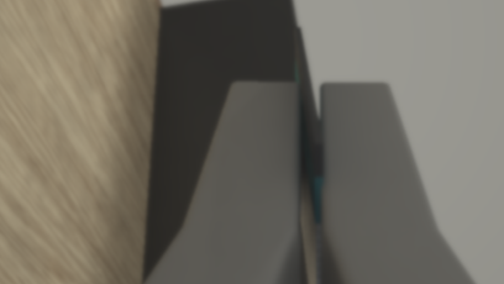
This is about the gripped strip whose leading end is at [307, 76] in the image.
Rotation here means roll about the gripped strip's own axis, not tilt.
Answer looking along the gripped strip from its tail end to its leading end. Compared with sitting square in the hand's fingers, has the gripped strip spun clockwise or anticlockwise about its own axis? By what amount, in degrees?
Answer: 6° clockwise
